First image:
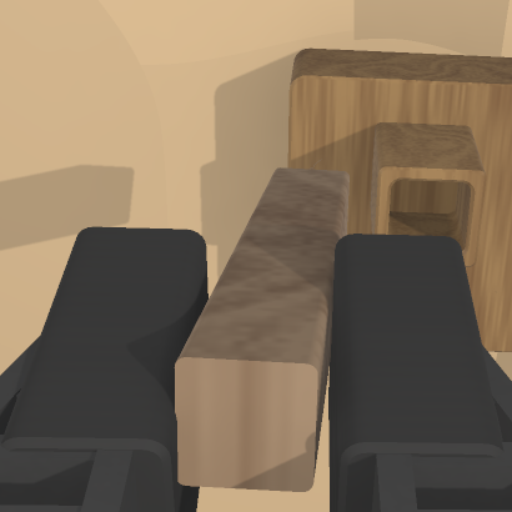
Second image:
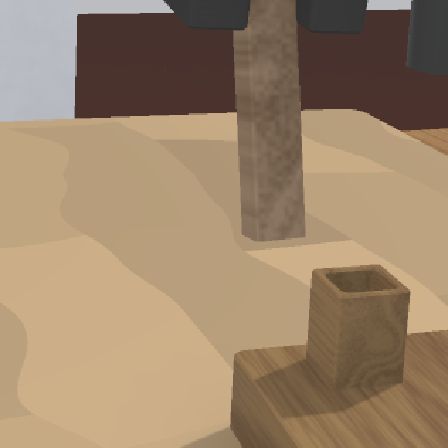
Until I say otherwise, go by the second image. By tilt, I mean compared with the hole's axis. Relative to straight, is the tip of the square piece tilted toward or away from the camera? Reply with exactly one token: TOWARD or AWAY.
TOWARD

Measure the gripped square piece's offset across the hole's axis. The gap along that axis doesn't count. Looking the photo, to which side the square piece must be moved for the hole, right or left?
Right

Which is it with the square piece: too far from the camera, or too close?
Too close to the camera, 1.8 mm.

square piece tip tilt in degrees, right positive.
6
